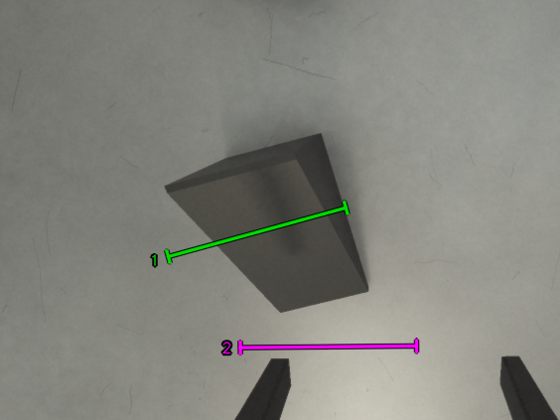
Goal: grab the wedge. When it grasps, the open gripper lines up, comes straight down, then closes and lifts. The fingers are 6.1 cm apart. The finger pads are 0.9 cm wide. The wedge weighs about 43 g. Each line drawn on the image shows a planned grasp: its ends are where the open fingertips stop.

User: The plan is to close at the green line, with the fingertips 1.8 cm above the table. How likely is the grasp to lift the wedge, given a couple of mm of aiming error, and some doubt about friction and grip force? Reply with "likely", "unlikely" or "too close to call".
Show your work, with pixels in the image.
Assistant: Open fingertips: [168, 256] and [345, 207]
Way in: clear.
The fingers overlap it by 1.2 cm from their tips.
Width at the pads: 3.5 cm
Once gripped, the pads press on it head-on.
Weight: about 43 g
Center of mass: [283, 215], 0.2 cm horizontally from the middle of where it's gripped
The pads can hold that.
Answer: likely
